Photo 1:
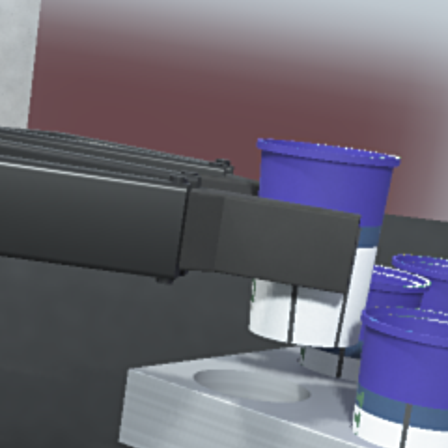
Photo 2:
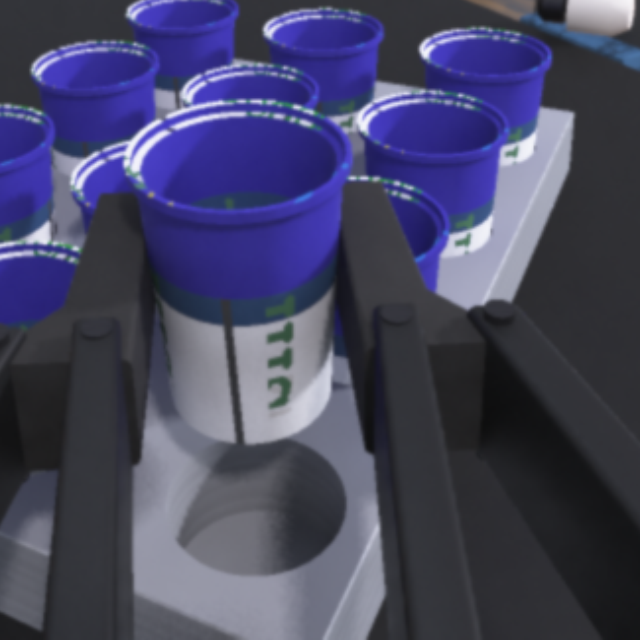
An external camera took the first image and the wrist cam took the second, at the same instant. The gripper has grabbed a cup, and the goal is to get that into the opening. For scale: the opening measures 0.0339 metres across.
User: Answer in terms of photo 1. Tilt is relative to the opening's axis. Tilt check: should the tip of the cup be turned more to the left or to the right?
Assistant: left
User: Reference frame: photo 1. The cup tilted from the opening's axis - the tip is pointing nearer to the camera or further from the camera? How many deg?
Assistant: Nearer, 0.7°
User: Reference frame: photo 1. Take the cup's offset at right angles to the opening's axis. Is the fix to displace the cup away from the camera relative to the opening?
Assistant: Yes
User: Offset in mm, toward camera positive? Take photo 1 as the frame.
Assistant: 1 mm
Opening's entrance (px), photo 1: (252, 385)
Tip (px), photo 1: (303, 334)
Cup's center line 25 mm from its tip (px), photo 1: (315, 245)
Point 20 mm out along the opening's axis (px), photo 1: (263, 316)
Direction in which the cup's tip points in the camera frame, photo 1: [-0.12, 0.95, 0.27]
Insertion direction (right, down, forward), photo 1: [-0.16, 0.95, 0.28]
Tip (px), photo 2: (251, 383)
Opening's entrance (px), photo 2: (255, 499)
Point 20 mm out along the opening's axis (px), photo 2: (252, 415)
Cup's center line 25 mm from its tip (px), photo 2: (245, 276)
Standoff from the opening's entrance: 17 mm
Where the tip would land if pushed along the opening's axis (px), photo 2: (254, 452)
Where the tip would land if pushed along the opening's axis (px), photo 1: (293, 393)
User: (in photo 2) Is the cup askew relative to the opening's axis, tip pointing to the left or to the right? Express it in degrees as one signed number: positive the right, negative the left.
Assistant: +0.5
